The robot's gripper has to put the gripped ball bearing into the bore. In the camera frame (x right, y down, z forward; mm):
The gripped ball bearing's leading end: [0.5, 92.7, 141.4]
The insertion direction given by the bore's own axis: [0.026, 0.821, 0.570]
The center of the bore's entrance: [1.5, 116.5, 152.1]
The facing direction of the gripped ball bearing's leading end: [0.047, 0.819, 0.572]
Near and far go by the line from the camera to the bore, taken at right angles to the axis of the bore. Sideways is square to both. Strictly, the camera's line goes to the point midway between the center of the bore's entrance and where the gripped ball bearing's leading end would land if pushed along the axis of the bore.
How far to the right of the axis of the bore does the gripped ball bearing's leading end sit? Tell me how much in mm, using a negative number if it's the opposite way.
0
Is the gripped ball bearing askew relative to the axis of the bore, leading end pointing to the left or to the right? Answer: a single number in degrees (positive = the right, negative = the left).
1
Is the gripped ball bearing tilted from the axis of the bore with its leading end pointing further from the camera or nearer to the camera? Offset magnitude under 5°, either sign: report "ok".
ok
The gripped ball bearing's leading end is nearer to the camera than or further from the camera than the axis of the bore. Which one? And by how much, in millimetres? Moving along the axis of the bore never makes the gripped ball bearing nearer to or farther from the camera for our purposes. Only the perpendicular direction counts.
5 mm further
